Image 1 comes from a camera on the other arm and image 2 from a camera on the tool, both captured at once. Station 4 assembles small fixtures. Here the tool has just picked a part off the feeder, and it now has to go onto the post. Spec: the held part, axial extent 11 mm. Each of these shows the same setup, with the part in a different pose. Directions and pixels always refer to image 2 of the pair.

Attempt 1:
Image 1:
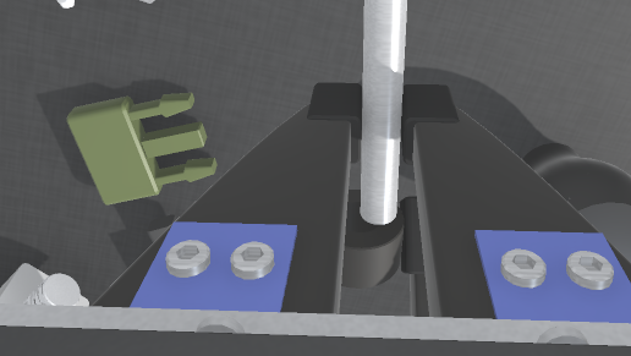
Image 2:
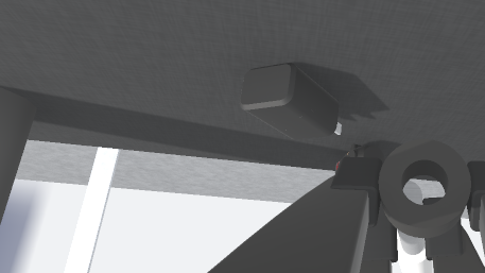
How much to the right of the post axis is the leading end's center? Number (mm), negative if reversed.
4.5

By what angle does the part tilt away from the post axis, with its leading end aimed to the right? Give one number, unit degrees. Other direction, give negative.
-2
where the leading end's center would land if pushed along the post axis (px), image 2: (423, 196)

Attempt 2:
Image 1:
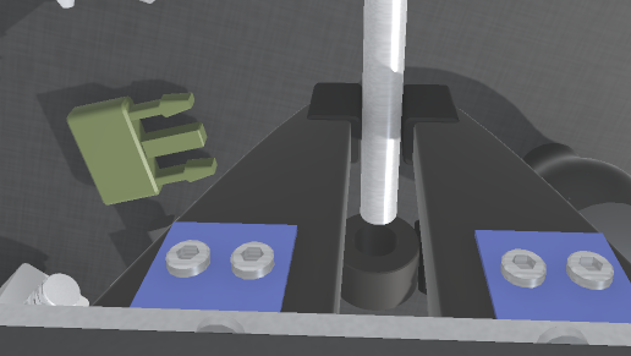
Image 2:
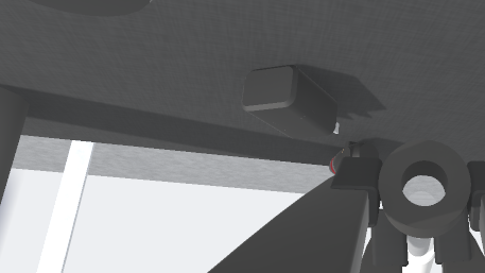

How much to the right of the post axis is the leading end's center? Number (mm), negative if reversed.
0.4

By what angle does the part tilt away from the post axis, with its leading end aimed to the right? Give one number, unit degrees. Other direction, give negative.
0
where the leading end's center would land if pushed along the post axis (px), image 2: (422, 204)

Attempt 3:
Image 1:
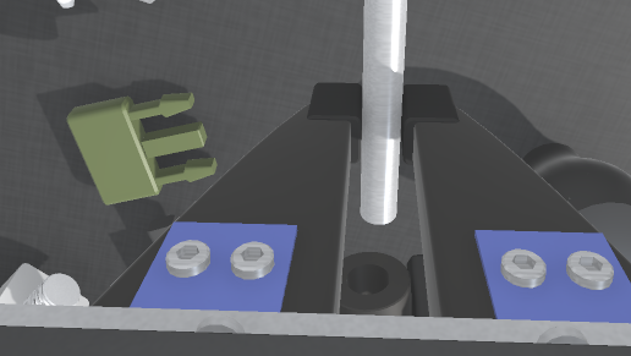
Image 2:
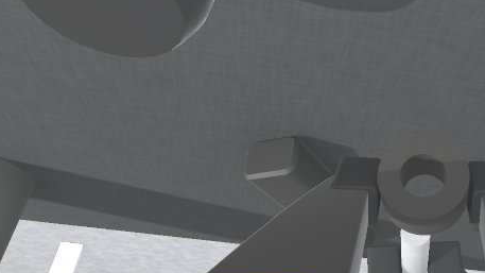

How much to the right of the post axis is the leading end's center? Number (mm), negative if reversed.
1.9

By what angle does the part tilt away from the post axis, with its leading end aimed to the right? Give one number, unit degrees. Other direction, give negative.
3
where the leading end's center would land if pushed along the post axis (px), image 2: (422, 230)
